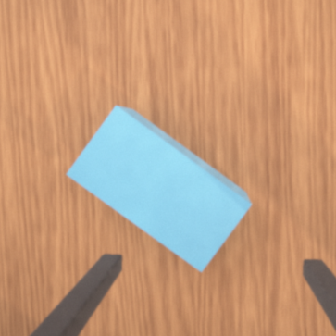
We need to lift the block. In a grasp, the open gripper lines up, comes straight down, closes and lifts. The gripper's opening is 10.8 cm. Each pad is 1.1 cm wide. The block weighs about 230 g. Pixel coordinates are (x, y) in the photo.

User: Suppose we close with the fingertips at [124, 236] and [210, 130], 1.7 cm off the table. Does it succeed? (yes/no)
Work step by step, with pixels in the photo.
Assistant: Way in: clear.
The fingers overlap it by 1.9 cm from their tips.
Width at the pads: 6.0 cm
Once gripped, the pads press on it head-on.
Weight: about 230 g
Center of mass: [164, 183], 0.1 cm horizontally from the middle of where it's gripped
The pads can hold that.
Answer: yes
